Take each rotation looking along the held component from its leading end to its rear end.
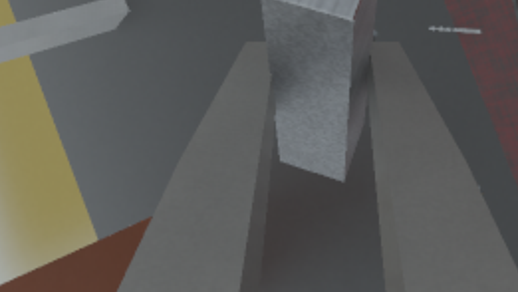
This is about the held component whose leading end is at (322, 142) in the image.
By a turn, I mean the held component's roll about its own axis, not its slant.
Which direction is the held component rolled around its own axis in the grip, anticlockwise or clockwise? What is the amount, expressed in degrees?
anticlockwise, 19°
